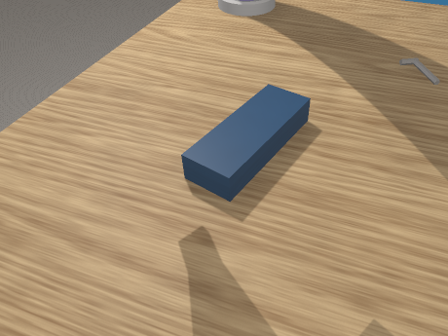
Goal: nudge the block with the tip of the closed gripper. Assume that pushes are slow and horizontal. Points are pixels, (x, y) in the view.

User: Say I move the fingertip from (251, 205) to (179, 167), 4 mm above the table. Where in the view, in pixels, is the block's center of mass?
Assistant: (251, 135)

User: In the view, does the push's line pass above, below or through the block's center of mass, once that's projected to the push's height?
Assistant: Below it

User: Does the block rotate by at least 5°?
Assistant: Yes.
